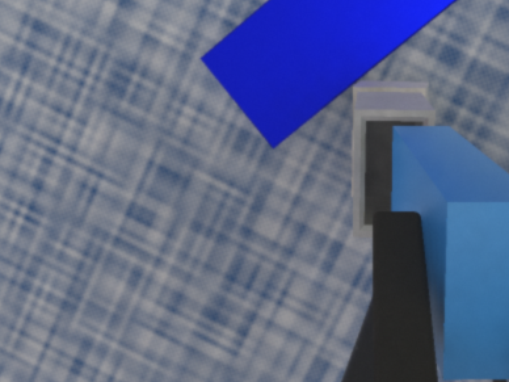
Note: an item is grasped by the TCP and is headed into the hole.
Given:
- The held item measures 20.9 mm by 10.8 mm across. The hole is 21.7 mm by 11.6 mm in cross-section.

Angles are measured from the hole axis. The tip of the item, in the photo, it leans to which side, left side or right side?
left
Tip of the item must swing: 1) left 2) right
2
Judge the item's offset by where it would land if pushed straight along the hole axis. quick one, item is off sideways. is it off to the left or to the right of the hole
to the right
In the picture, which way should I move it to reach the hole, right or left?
left
